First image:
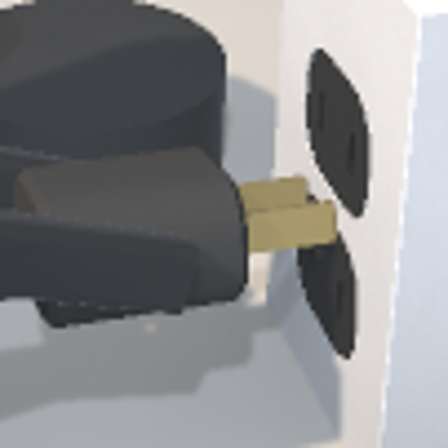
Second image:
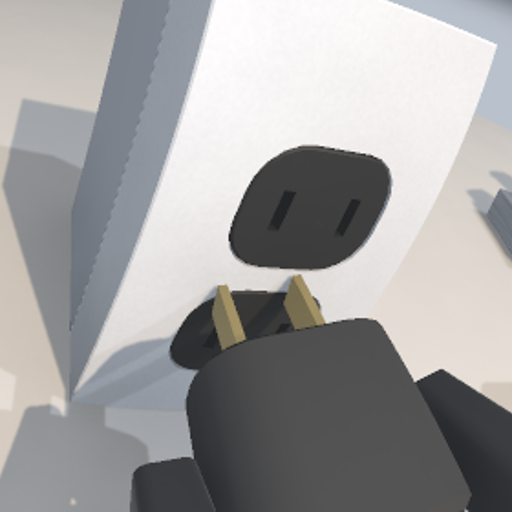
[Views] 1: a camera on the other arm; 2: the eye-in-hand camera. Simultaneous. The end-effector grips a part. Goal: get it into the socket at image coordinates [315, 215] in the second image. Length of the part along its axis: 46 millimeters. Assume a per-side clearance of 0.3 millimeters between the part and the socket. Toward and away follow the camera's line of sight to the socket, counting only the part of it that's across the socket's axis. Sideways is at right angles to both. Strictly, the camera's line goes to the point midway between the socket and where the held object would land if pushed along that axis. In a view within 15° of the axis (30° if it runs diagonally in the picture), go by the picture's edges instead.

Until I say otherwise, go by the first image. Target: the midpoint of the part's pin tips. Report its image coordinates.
[320, 207]
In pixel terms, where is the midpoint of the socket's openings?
[336, 132]
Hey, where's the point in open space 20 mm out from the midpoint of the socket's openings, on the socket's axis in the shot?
[209, 148]
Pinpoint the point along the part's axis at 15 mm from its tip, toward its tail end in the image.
[229, 220]
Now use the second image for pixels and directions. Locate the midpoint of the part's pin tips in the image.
[255, 293]
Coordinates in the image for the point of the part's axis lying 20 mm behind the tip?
[294, 391]
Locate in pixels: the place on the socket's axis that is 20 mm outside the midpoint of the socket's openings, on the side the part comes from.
[376, 306]
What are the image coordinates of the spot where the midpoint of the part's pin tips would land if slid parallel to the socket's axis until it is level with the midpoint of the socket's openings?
[255, 292]
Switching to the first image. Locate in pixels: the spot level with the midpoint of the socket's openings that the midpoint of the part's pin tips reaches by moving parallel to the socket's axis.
[321, 207]
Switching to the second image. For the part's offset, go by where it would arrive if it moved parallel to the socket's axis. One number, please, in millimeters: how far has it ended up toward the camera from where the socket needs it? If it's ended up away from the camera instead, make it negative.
-8.0 mm
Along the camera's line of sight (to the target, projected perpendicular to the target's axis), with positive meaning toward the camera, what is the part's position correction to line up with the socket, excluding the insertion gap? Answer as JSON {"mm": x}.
{"mm": 8.0}
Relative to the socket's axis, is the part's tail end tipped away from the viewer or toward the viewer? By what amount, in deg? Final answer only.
0.0 degrees
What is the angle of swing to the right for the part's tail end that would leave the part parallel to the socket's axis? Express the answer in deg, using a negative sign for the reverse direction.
0.0
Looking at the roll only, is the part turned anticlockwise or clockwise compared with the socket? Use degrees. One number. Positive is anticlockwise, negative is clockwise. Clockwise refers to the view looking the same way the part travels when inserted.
13.9
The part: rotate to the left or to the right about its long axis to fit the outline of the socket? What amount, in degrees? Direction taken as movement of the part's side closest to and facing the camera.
13.9 degrees right
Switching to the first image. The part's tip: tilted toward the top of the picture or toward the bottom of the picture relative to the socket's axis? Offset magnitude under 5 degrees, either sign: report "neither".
neither
